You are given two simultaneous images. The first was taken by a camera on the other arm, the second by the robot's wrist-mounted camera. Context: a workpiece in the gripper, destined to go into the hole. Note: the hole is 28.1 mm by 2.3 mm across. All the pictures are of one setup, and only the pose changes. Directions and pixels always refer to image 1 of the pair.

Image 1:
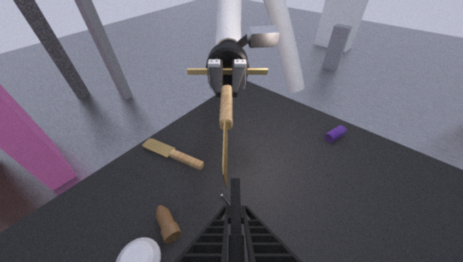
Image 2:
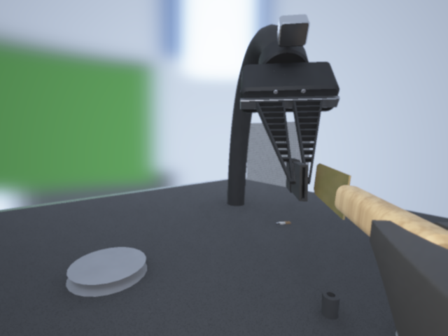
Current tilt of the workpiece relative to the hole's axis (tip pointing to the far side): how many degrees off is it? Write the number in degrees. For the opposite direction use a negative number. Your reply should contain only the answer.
-2
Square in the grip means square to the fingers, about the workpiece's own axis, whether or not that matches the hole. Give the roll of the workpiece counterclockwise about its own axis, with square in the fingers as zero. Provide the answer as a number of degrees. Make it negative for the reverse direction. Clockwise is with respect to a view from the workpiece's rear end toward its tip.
-5
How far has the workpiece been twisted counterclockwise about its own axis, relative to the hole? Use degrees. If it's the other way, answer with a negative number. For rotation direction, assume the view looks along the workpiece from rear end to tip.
-5
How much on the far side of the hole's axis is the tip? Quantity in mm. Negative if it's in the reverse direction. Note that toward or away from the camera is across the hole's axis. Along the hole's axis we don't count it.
-5.9
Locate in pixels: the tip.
(224, 181)
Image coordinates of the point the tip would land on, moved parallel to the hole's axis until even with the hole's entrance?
(224, 184)
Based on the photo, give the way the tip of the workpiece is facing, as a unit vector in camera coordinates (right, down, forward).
[0.00, 0.69, -0.72]

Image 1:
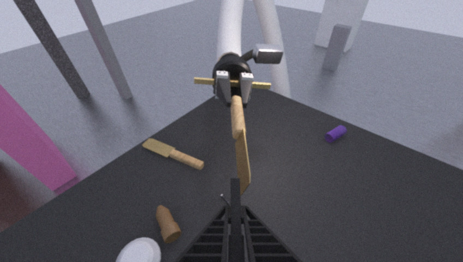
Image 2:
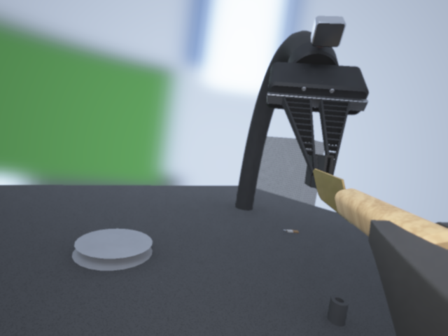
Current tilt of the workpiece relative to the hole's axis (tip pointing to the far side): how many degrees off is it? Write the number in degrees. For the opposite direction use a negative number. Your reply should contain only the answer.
-3
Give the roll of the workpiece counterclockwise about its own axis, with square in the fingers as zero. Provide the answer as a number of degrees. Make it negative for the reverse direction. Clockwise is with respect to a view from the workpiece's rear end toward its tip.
13
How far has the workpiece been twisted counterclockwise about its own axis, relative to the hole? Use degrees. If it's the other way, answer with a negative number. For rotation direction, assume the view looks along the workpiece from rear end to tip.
20
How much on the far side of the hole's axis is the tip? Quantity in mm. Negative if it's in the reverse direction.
9.4
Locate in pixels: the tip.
(245, 189)
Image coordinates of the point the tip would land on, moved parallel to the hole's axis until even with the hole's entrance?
(245, 193)
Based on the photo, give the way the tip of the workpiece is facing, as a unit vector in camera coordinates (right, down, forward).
[0.05, 0.68, -0.73]

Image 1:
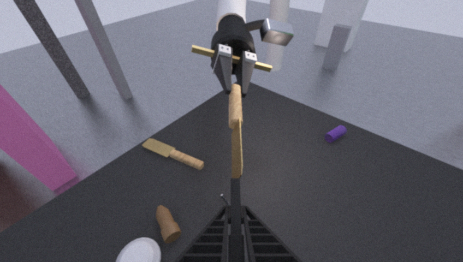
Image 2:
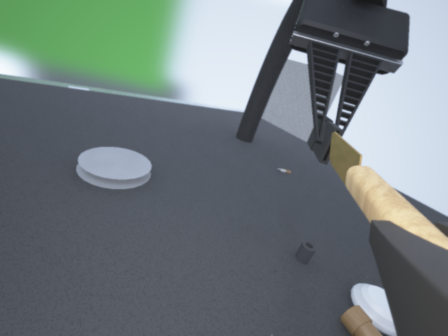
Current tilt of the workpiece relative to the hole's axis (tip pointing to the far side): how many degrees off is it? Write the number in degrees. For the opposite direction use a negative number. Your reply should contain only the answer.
0
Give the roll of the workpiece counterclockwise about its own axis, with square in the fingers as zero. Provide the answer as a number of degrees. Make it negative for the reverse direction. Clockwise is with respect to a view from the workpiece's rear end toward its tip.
1
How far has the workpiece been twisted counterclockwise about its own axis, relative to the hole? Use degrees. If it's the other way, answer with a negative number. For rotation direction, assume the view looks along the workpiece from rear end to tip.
18
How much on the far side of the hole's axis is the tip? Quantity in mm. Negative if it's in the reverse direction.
-2.0
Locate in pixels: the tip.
(237, 181)
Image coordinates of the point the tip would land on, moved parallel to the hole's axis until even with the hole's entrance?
(237, 187)
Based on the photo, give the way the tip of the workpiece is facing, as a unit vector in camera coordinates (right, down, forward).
[0.01, 0.71, -0.70]

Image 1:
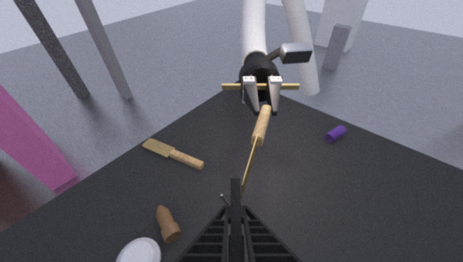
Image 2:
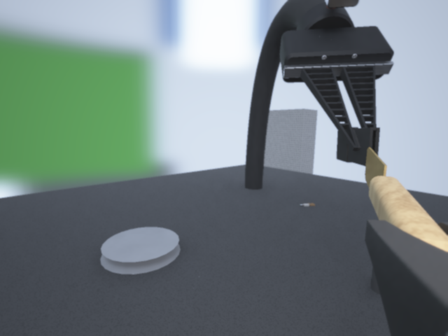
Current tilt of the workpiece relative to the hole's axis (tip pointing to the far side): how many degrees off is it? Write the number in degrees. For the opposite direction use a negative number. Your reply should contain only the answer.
-7
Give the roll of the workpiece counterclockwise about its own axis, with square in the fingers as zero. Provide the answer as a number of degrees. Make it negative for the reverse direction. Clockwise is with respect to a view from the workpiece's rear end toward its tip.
1
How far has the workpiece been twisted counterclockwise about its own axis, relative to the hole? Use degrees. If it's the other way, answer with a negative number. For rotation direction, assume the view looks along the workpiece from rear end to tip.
0
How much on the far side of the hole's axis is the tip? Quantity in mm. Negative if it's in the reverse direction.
11.9
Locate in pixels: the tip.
(241, 192)
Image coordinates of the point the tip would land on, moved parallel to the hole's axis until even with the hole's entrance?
(241, 194)
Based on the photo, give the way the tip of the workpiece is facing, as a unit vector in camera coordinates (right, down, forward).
[-0.28, 0.61, -0.74]

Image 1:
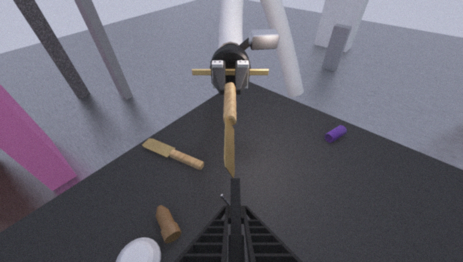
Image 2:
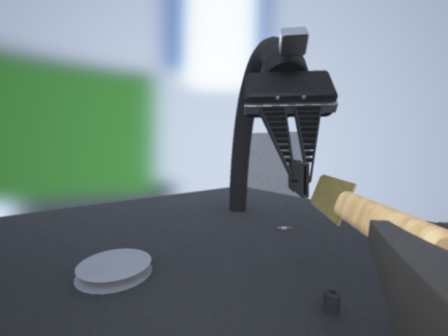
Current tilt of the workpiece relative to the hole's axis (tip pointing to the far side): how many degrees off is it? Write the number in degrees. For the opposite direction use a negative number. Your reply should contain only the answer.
0
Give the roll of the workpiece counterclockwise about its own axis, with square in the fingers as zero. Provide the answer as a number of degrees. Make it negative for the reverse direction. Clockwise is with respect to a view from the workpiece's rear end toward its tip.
-20
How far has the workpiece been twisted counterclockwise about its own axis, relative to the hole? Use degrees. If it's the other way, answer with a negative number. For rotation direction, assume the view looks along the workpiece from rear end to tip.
-20
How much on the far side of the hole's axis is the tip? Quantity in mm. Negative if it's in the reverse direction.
4.5
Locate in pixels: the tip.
(229, 173)
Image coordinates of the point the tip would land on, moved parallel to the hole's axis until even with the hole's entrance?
(229, 190)
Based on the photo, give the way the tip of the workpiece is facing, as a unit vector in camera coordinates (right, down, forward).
[0.00, 0.72, -0.70]

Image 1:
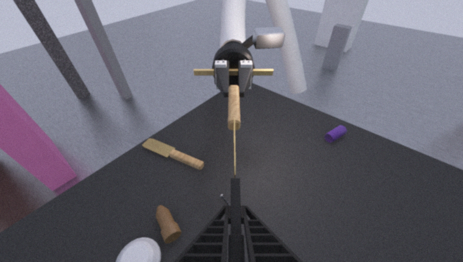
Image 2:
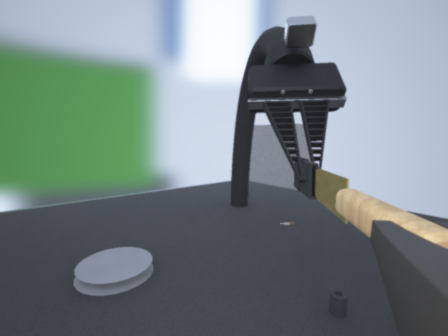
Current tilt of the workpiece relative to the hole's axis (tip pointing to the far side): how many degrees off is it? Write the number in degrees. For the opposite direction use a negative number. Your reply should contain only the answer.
0
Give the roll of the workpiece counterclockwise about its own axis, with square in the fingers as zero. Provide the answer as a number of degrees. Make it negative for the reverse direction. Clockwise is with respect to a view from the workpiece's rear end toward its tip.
0
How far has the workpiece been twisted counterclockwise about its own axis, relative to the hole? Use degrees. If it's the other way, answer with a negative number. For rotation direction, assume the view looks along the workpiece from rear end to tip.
0
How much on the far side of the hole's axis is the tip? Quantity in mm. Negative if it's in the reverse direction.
-0.1
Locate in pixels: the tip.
(234, 181)
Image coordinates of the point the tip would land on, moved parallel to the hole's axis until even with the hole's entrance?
(235, 188)
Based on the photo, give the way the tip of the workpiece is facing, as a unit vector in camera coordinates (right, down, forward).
[0.00, 0.71, -0.70]
